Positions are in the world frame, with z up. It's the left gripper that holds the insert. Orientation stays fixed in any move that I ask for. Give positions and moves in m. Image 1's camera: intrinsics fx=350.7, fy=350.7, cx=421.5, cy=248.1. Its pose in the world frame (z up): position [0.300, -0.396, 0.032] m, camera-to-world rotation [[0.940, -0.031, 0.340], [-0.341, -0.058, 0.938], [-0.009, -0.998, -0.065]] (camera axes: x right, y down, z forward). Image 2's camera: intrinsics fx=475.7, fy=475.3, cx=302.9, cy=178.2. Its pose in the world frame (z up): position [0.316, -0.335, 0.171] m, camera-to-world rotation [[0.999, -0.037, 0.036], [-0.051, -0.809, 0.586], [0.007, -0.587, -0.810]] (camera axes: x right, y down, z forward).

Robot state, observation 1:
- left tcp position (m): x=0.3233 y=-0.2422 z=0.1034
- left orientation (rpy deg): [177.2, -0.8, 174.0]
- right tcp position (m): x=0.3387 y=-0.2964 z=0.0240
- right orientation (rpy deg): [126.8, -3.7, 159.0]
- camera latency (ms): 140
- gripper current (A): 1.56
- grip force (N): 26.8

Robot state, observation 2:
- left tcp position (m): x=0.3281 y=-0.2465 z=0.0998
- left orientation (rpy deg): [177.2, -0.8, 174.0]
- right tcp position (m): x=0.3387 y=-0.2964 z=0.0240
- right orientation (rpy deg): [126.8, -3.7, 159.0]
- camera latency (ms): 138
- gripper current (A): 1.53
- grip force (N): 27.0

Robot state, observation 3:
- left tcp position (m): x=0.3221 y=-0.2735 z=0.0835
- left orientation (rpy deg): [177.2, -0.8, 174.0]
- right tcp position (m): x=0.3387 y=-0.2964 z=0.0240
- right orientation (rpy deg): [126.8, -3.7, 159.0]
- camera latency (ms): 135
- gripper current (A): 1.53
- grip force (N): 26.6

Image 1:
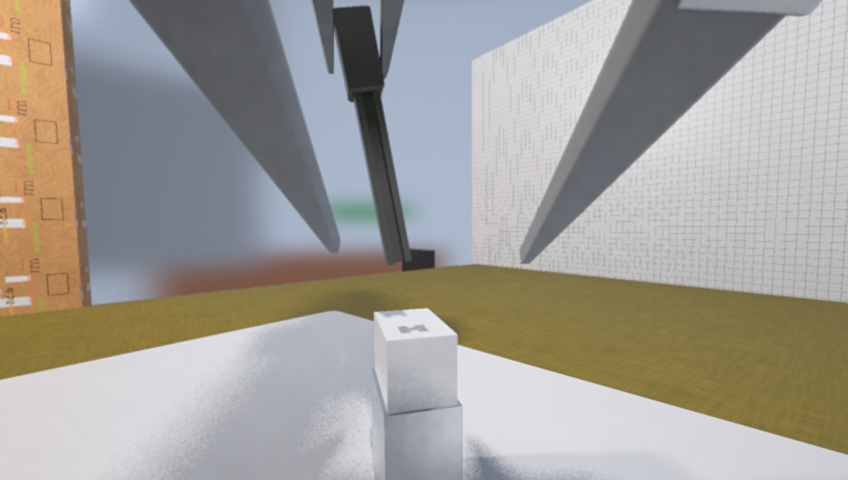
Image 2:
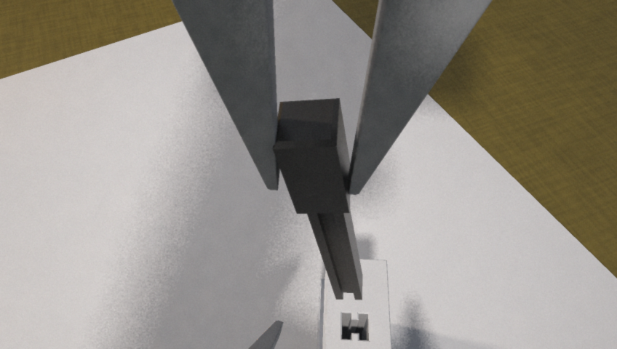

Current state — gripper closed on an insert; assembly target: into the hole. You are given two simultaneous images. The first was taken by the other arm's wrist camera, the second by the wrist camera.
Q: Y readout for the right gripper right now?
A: -0.2964
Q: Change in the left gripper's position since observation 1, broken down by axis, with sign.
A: x=-0.0012 y=-0.0313 z=-0.0199
